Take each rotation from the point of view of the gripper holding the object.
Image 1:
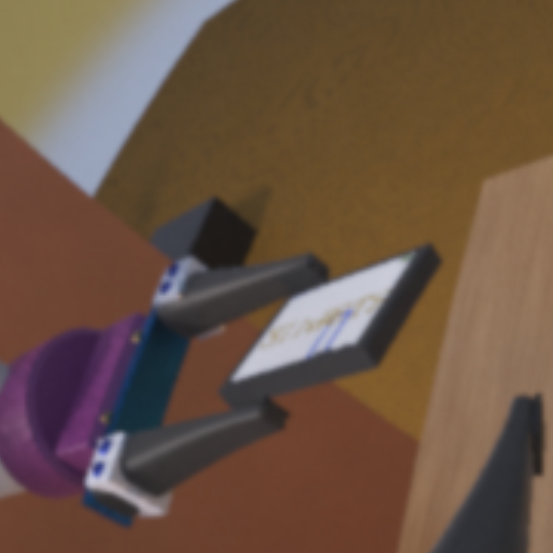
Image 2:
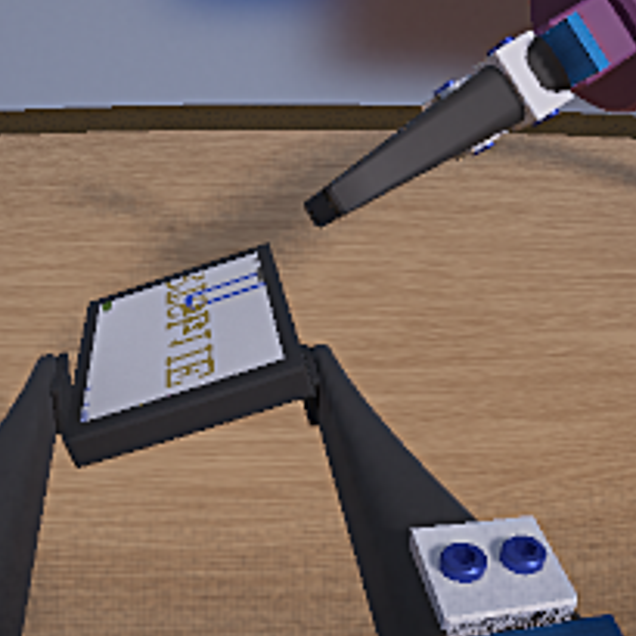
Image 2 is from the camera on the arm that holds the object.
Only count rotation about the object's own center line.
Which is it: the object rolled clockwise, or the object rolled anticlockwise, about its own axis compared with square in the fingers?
Anticlockwise
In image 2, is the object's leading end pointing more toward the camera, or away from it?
Away
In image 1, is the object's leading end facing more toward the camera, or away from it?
Toward
